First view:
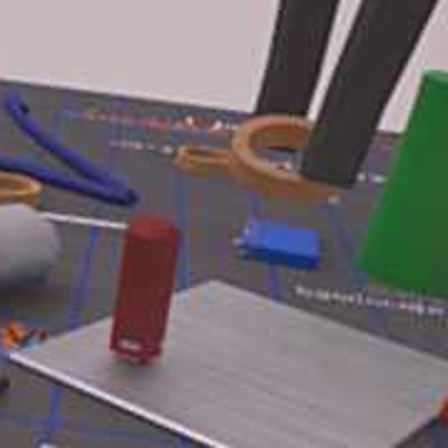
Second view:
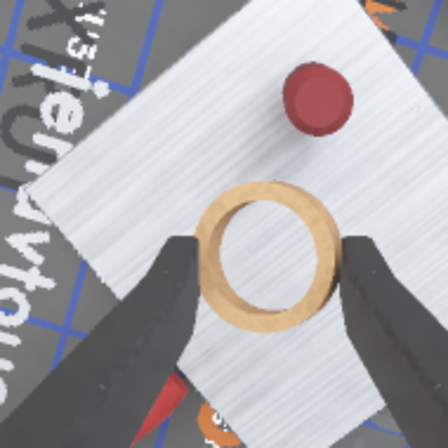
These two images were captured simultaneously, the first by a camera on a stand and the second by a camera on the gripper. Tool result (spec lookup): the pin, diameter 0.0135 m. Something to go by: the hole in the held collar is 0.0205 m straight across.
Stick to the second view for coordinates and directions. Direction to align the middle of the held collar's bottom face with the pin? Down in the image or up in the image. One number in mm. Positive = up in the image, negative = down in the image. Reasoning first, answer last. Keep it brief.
Leading end at [272, 254], pin at [319, 102]
Gap along the axis ≈ 16.5 mm
Pushed straight on, it lands at [272, 237]
Its miss has a component of 134.9 px down in the image
Scale that way ≈ 5.11 px/mm
Offset = 134.9 / 5.11 = 26.4 mm
Final answer: 26.4
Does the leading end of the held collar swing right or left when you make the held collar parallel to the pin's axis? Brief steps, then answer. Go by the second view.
Leading end at [272, 254]
10 mm back along its center line: [254, 259]
If it were straight, that would be at [272, 267]
The difference has a component of 18.5 px left
At about 5.78 px/mm, that's 18.5 / 5.78 = 3.2 mm
Its back end leans asin(3.2 / 10) = 19° that way, so its leading end points right
Final answer: left
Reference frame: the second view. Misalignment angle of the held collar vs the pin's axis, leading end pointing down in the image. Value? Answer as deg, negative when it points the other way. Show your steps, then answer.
Leading end at [272, 254]
10 mm back along its center line: [254, 259]
If it were straight, that would be at [272, 267]
The difference has a component of 6.4 px up in the image
At about 5.64 px/mm, that's 6.4 / 5.64 = 1.1 mm
Its back end leans asin(1.1 / 10) = 6° that way, so its leading end points down in the image
Final answer: 6
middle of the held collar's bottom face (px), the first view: [286, 170]
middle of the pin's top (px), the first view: [155, 222]
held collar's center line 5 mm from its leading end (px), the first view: [290, 152]
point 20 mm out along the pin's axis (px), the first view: [168, 139]
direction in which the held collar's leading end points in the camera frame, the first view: [-0.06, 0.74, 0.67]
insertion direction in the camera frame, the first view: [-0.11, 0.92, 0.38]
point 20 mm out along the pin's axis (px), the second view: [324, 109]
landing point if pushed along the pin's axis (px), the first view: [272, 239]
